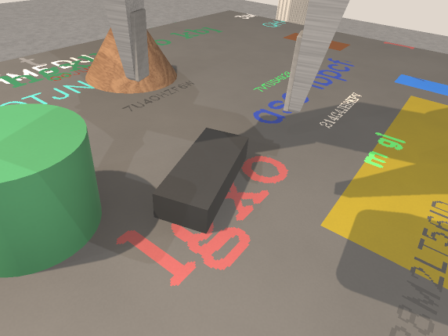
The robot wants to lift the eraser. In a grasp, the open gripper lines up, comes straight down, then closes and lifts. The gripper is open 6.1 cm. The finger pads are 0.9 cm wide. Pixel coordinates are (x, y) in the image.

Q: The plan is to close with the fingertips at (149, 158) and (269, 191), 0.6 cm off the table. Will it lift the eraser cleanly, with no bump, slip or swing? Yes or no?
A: Yes
